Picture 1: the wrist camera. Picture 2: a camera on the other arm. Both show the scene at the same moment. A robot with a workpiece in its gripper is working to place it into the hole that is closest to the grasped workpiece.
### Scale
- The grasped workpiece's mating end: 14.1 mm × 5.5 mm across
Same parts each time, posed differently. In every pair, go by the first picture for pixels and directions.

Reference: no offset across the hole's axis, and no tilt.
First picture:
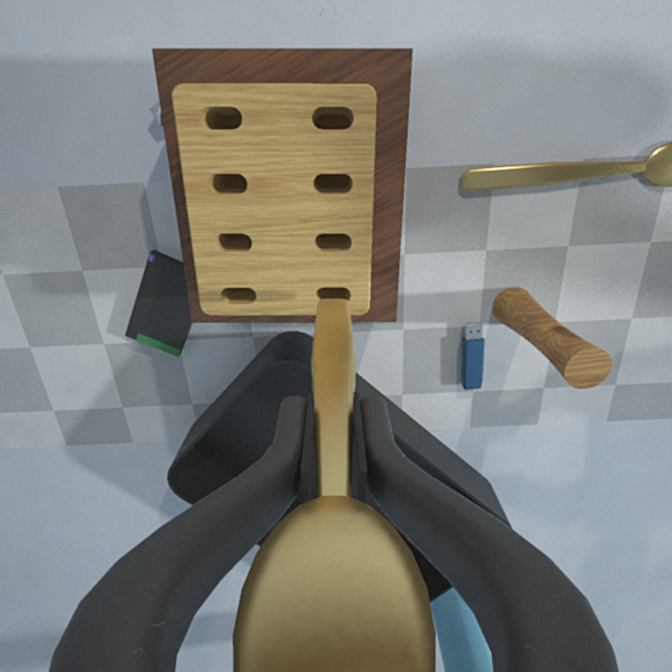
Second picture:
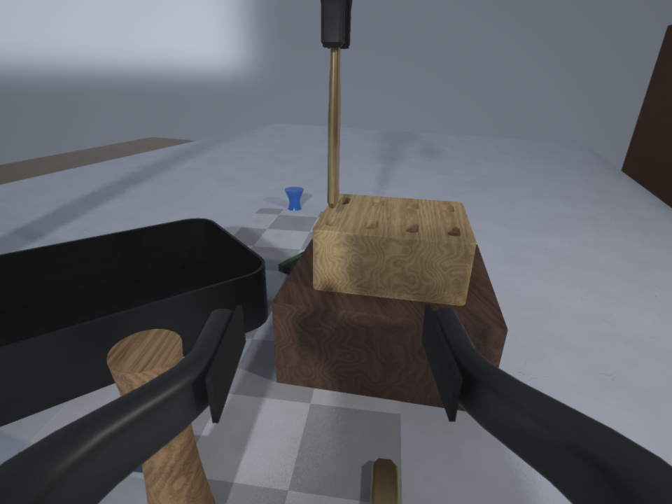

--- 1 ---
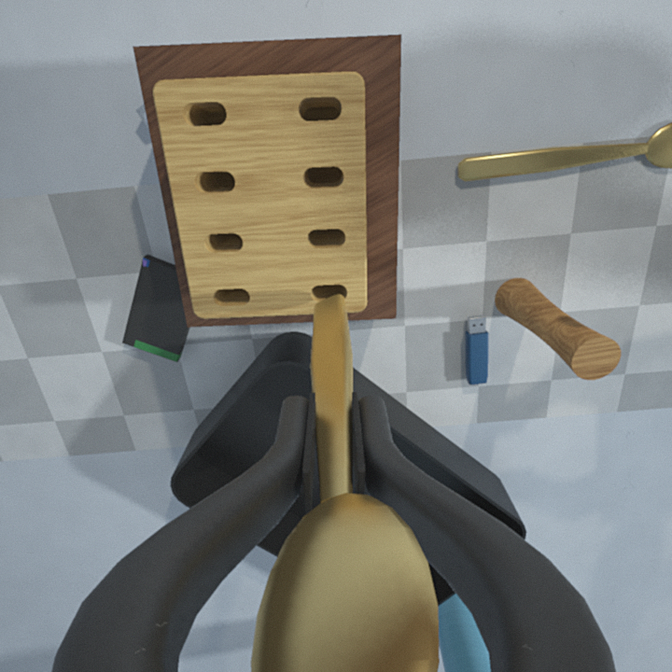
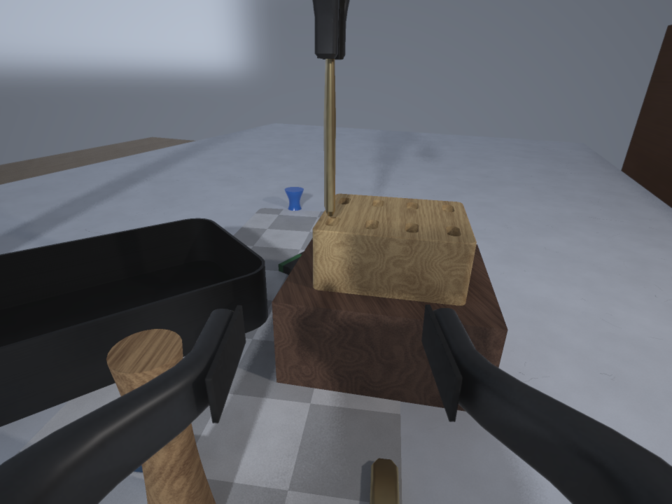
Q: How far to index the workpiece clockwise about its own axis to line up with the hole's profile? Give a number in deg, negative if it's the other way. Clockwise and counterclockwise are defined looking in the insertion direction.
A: 21

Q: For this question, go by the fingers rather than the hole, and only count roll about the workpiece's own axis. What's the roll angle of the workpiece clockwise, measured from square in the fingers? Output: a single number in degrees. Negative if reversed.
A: -23

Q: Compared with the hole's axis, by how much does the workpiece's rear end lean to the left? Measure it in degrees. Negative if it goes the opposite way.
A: -1

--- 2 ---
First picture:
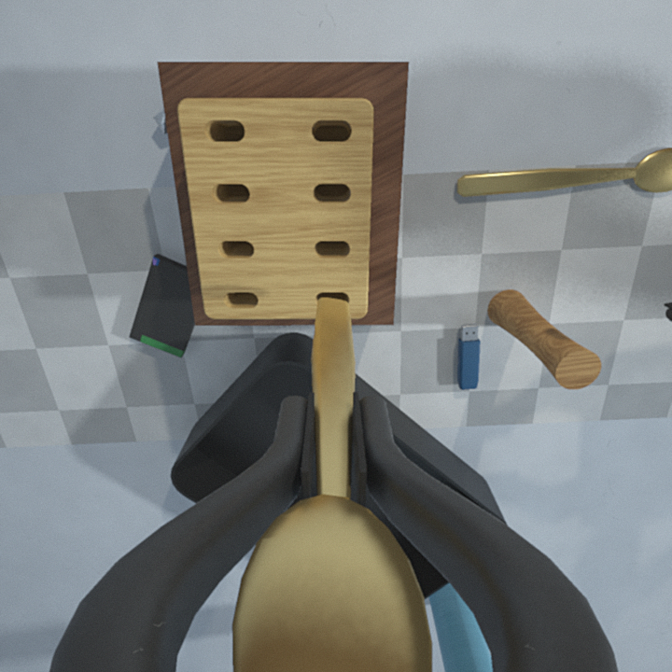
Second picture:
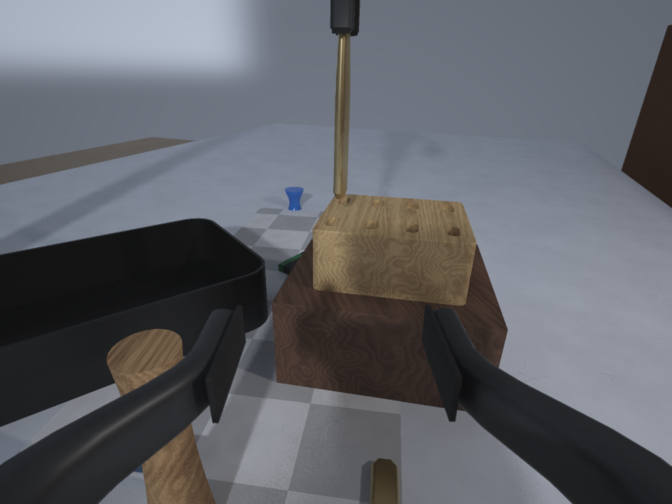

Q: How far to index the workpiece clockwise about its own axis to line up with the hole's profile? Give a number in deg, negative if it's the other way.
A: -10

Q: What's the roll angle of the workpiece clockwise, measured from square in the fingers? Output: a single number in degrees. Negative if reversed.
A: 10

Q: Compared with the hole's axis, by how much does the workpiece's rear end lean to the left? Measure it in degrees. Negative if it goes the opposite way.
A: 0

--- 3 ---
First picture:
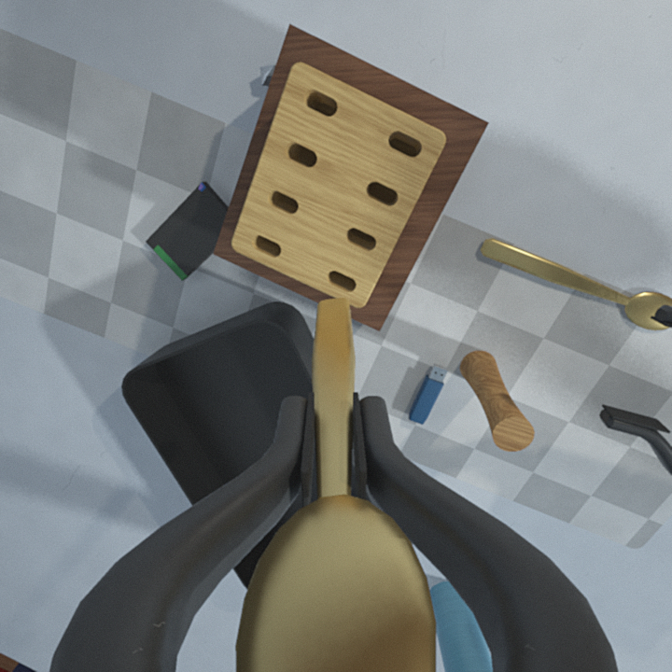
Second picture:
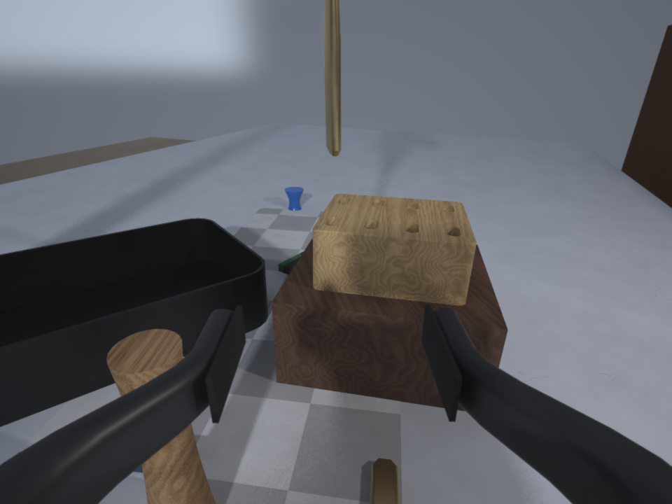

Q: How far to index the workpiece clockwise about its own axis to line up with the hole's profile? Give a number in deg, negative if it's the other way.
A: 33

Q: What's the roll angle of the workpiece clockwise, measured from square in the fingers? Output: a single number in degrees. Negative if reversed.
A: -9

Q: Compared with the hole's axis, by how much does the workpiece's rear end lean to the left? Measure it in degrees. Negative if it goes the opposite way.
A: -7

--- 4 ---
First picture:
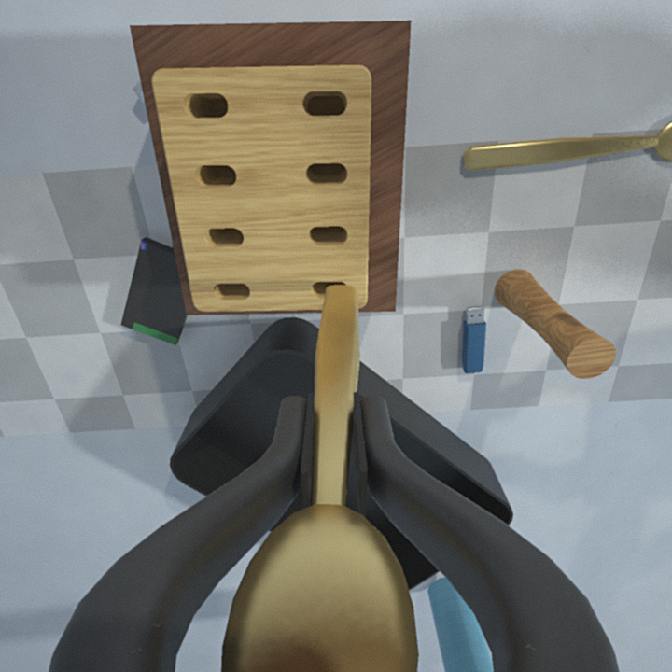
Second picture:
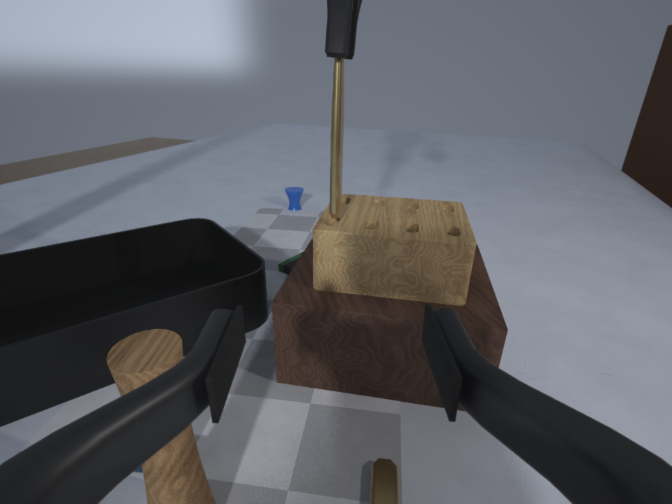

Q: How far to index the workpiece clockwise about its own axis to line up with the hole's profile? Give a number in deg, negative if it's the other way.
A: -1

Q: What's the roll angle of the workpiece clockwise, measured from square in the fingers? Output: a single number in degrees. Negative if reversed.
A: 0

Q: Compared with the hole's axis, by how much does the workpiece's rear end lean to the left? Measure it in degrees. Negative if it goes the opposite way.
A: 2

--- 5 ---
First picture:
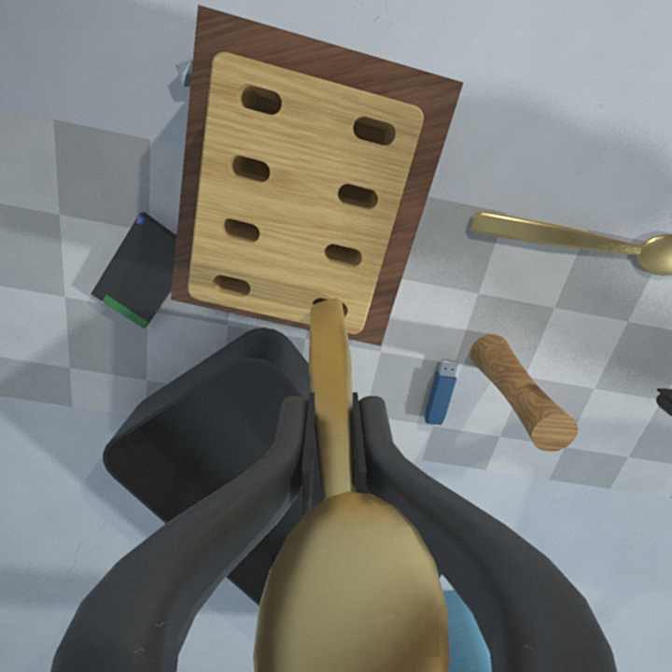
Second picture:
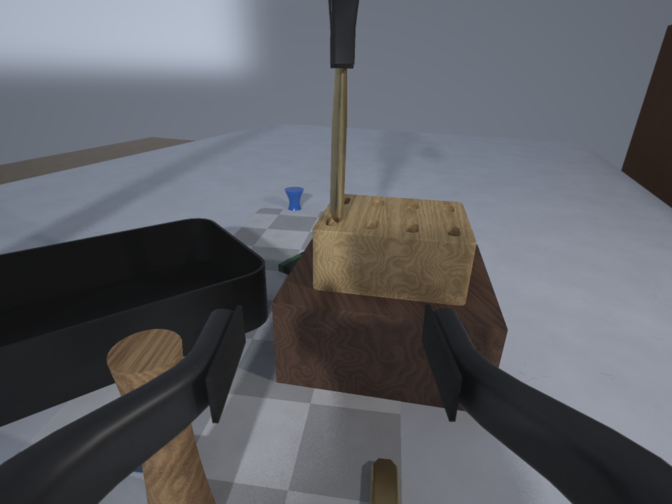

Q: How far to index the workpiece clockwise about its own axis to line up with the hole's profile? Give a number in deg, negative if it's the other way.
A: 32

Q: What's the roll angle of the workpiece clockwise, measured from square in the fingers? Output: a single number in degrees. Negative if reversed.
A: -18

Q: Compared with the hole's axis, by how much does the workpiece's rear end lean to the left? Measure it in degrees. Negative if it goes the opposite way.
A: -2
